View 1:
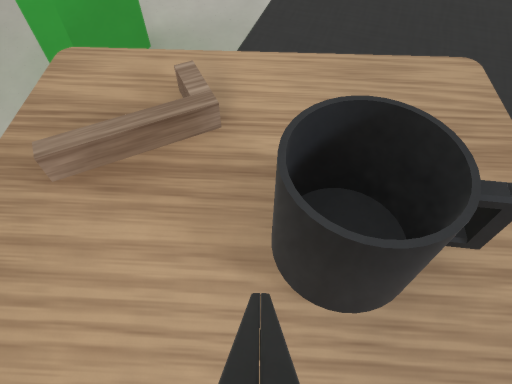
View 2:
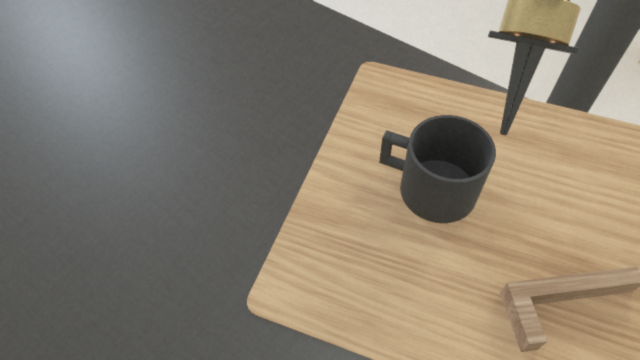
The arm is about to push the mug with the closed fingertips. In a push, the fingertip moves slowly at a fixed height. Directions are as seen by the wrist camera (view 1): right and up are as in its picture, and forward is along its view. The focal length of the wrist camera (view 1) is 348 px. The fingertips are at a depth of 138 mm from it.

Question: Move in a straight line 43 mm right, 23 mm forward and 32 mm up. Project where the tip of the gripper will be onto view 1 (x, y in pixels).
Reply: [352, 214]

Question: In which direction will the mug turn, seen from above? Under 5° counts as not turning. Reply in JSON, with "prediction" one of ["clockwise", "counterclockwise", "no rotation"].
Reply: {"prediction": "no rotation"}

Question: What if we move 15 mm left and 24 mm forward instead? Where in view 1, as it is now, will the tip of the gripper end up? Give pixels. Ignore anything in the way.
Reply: [227, 281]

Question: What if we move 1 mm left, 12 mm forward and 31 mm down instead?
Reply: [258, 361]

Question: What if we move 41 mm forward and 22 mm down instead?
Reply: [259, 316]

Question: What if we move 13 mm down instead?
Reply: [260, 331]
